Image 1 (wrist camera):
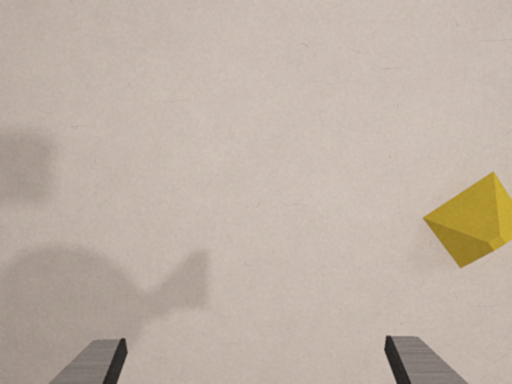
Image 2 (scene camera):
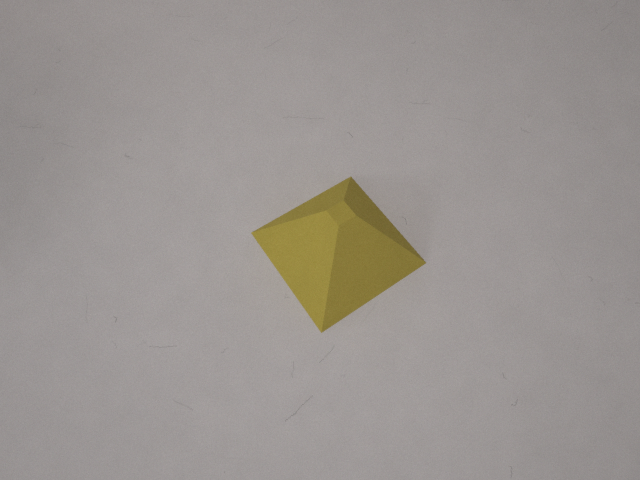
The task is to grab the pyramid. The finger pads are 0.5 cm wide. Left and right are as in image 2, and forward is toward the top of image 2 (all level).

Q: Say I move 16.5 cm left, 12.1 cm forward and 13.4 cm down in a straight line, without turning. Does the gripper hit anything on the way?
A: No.
